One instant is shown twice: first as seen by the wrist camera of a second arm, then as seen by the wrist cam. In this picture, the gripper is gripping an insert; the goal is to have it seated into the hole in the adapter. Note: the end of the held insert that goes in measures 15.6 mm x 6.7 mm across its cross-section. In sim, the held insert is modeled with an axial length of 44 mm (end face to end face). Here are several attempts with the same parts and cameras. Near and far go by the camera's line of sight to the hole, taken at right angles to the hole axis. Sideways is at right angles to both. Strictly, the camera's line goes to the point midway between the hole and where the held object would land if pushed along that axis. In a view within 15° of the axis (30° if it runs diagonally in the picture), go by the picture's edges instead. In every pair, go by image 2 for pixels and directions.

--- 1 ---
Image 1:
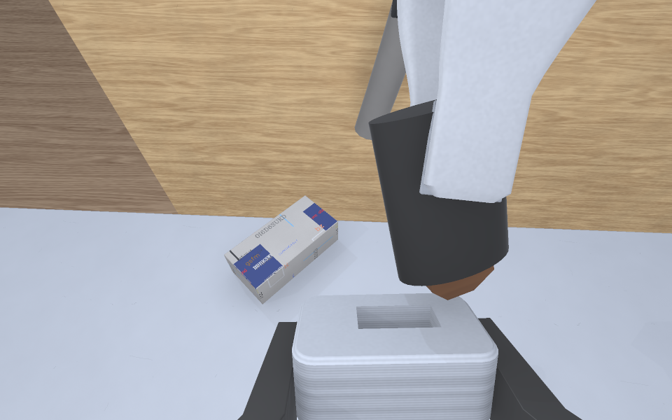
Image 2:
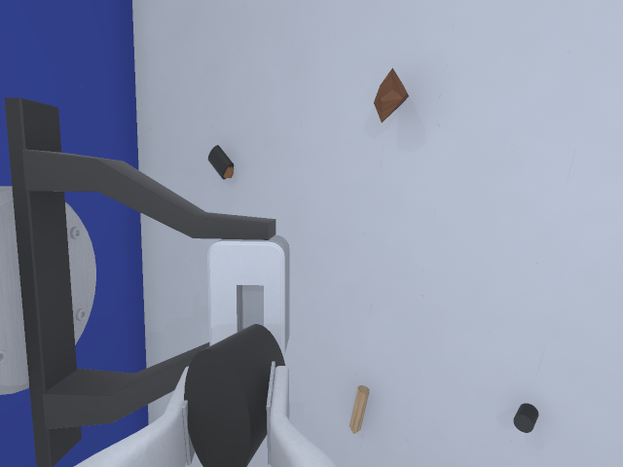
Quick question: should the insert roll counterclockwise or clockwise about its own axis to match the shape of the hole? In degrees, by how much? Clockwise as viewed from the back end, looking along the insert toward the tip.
clockwise, 14°
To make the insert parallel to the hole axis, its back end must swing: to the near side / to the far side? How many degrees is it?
far side, 8°
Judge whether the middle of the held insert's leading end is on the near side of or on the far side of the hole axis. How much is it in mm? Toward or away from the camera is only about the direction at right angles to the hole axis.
far side, 12 mm
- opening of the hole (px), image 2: (250, 312)
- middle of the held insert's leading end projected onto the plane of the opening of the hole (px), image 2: (271, 360)
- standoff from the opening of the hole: 2 mm

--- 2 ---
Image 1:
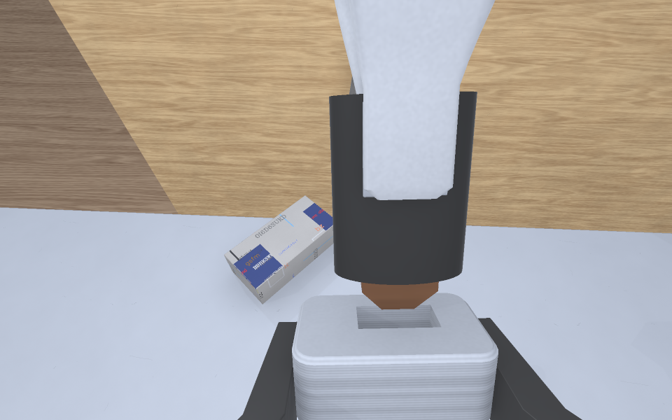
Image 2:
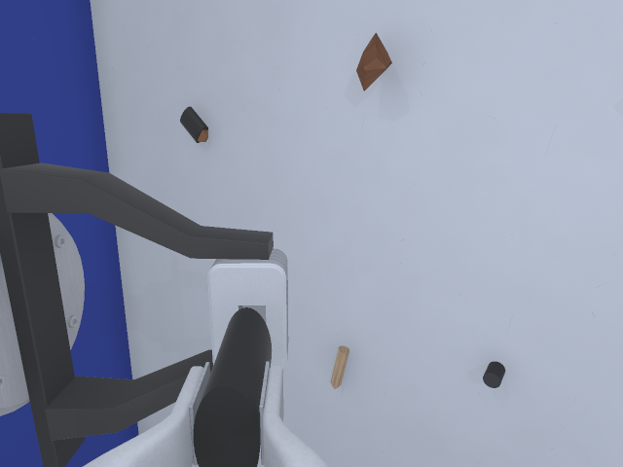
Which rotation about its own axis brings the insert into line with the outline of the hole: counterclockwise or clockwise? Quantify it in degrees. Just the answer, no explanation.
0°
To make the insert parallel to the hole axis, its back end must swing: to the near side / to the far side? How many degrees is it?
0°
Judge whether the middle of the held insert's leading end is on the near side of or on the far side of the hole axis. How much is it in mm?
0 mm
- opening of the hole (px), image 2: (252, 330)
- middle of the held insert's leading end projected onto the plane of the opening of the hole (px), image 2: (252, 330)
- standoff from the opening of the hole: 3 mm

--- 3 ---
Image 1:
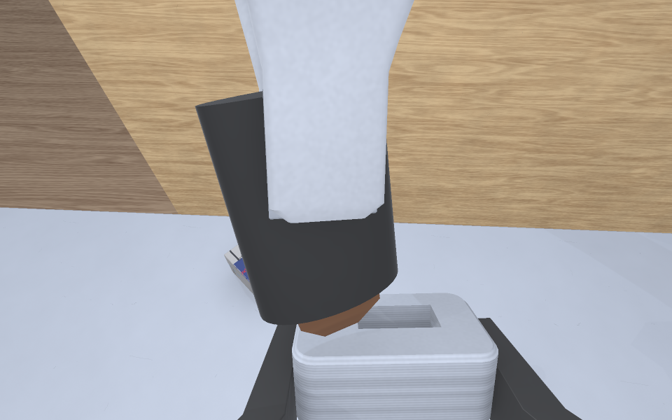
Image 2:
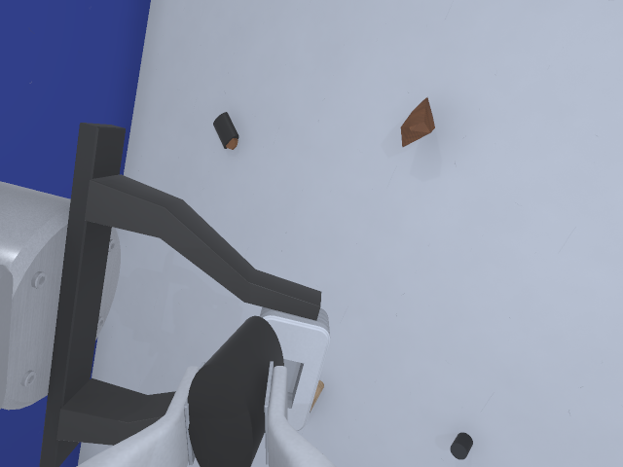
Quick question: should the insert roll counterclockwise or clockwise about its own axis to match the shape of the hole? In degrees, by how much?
clockwise, 22°
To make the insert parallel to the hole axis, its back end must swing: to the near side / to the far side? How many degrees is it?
far side, 8°
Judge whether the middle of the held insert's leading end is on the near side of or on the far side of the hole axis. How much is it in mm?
near side, 13 mm
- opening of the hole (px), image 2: (285, 383)
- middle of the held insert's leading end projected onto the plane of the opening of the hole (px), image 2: (268, 343)
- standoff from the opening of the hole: 4 mm

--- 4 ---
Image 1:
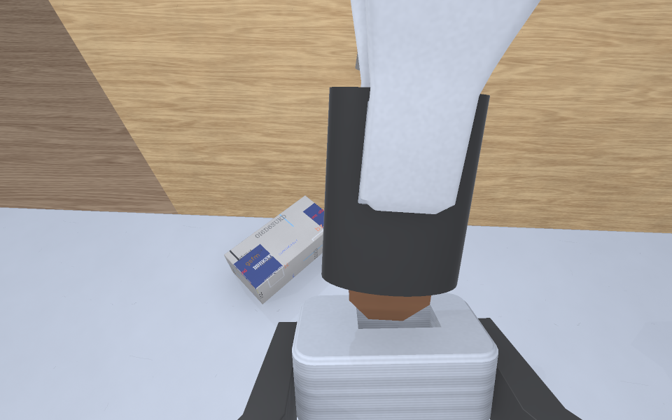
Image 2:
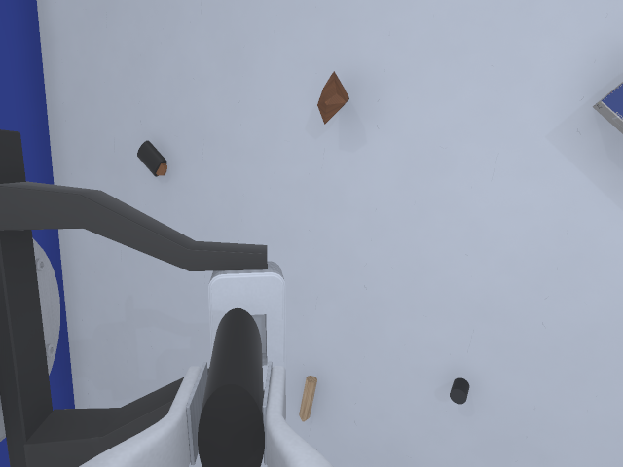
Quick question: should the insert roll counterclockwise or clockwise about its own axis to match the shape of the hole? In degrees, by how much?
0°
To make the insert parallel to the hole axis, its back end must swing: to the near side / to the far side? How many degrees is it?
near side, 4°
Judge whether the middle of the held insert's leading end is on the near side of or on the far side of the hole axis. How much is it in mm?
near side, 3 mm
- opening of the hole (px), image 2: (253, 340)
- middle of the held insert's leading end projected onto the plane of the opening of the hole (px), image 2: (239, 332)
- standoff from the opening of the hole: 3 mm
